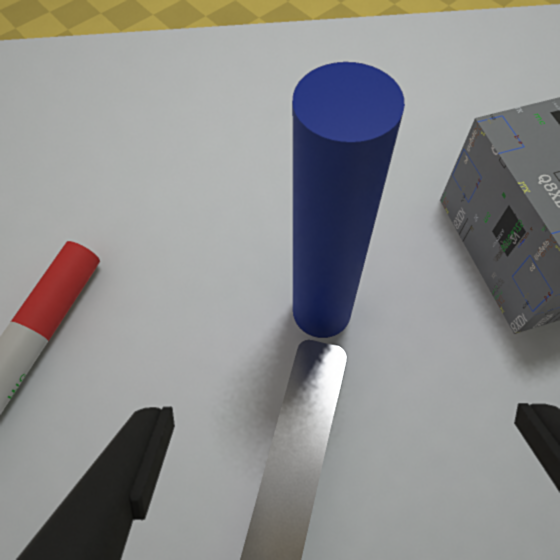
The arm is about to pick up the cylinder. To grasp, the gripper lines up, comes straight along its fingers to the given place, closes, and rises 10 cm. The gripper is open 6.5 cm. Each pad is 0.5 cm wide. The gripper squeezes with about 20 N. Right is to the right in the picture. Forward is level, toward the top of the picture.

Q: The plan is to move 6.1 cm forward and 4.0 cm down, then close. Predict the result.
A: It's held firmly, and lifts cleanly.

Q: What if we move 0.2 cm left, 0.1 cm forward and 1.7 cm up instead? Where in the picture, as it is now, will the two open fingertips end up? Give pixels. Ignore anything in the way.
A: (137, 387) and (542, 382)

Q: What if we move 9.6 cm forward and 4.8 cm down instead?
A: (227, 180) and (405, 177)

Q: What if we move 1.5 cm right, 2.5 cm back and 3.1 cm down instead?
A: (261, 558) and (555, 557)
